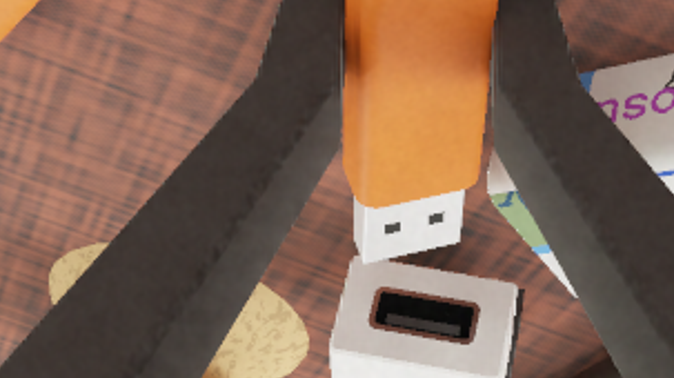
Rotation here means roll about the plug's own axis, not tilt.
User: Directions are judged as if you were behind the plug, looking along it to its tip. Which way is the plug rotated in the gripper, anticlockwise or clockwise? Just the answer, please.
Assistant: Anticlockwise
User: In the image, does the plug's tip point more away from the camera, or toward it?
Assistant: Away
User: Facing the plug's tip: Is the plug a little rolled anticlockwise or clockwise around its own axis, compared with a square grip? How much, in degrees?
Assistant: Clockwise, 19°
